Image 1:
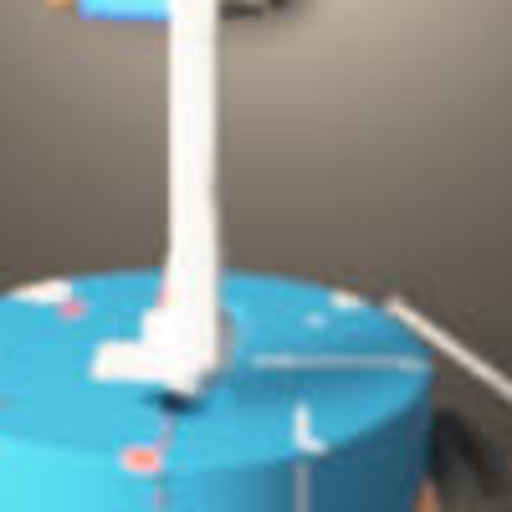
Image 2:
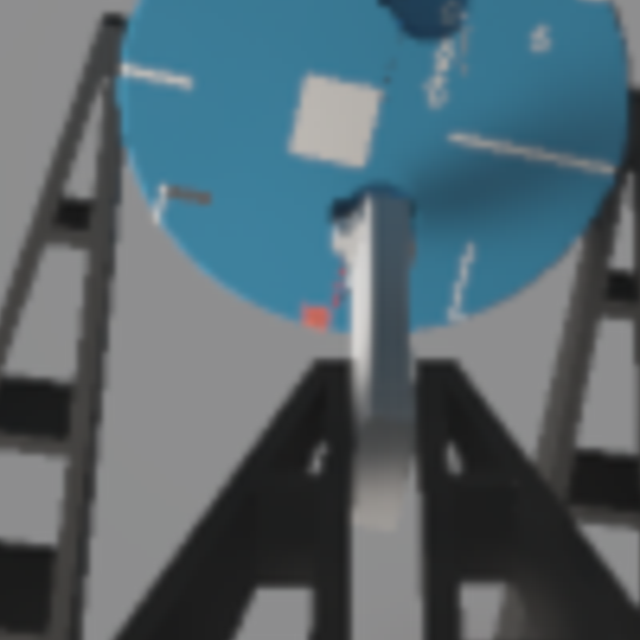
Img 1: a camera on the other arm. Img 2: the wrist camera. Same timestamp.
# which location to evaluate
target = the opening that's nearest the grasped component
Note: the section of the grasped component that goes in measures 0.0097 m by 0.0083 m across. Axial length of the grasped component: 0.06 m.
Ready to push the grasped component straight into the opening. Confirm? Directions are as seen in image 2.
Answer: Yes. It's lined up and straight, so guide it straight in.
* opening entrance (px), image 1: [196, 400]
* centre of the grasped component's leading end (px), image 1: [197, 386]
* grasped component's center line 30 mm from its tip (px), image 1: [197, 118]
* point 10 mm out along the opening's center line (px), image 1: [196, 315]
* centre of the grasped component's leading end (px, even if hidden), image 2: [380, 224]
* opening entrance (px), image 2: [379, 219]
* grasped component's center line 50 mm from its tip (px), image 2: [380, 423]
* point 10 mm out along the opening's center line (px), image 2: [379, 251]
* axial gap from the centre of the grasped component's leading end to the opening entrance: 2 mm
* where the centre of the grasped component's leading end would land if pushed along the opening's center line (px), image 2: [380, 219]
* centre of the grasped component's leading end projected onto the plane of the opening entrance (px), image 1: [197, 400]
